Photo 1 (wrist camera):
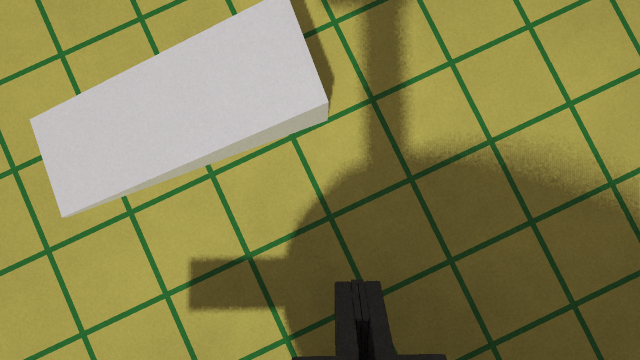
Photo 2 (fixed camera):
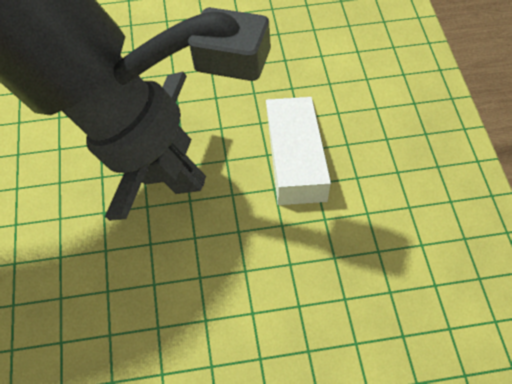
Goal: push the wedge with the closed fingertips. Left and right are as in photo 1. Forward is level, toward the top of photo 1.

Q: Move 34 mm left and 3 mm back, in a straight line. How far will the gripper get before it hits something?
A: All the way

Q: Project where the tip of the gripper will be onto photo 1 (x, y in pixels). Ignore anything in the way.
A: (248, 316)
